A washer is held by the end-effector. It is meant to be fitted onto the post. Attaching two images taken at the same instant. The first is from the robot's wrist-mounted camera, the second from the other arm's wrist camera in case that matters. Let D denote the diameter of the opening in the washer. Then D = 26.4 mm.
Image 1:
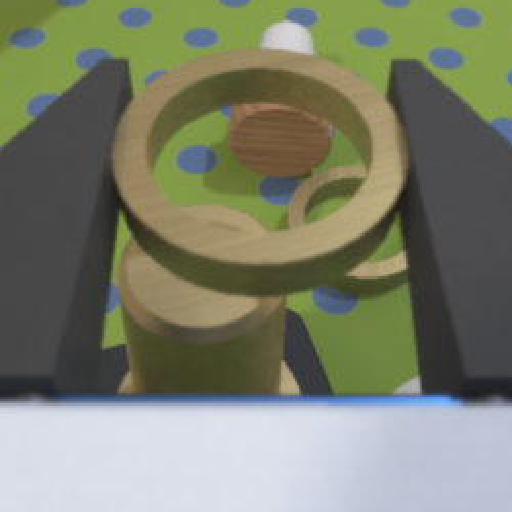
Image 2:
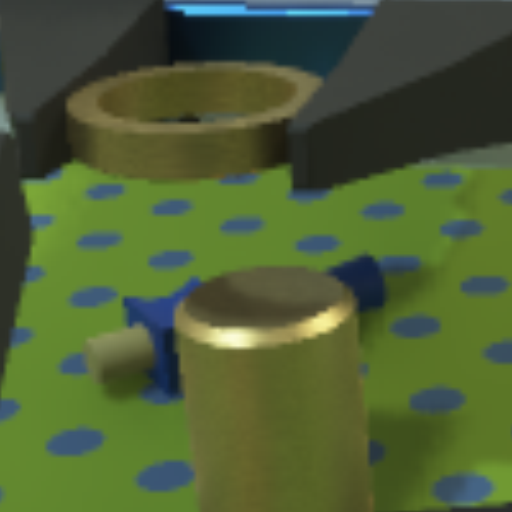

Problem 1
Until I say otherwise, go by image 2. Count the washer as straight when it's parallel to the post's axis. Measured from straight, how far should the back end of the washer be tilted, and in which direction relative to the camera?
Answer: 1.6°, toward the camera
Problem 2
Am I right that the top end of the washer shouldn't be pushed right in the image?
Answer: Yes
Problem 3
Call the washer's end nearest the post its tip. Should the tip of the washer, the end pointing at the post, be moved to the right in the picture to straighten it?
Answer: Yes
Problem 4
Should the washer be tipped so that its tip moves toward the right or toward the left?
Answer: Its tip should move toward the right.
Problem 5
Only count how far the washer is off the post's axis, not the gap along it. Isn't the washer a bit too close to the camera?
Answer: No
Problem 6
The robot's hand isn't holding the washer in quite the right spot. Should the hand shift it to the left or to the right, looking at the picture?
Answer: It should shift it to the right.
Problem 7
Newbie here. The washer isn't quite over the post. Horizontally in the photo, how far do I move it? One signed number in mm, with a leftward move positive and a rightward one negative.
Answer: -5.9 mm
